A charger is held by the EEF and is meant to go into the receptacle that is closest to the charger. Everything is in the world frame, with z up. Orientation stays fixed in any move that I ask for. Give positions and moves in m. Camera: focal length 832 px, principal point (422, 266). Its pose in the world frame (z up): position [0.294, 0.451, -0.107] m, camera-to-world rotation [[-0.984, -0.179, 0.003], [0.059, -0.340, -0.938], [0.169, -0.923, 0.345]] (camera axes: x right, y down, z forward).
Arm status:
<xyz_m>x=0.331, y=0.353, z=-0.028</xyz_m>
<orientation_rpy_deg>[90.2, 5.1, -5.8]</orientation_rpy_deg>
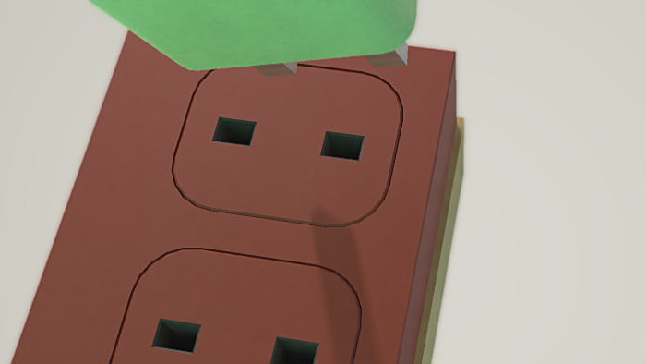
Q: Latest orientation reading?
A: [90.2, 5.1, -5.8]

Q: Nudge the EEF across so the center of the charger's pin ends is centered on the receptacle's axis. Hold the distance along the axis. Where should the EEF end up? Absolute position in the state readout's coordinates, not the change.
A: x=0.340, y=0.352, z=-0.038
